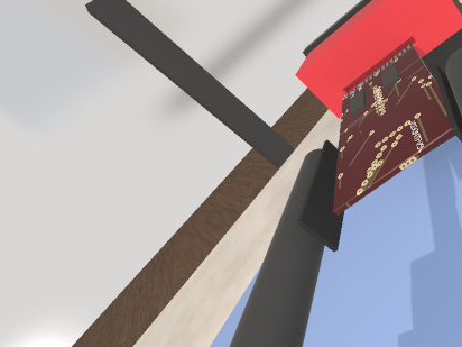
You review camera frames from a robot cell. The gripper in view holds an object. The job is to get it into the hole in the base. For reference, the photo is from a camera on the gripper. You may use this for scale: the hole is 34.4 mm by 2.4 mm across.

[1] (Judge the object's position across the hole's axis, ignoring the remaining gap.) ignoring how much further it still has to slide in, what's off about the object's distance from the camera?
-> it's too far
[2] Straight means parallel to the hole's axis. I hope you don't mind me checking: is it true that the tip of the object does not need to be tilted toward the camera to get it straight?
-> No
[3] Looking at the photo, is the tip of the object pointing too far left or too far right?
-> It's pointing too far left.
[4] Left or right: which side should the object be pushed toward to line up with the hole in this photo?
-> right
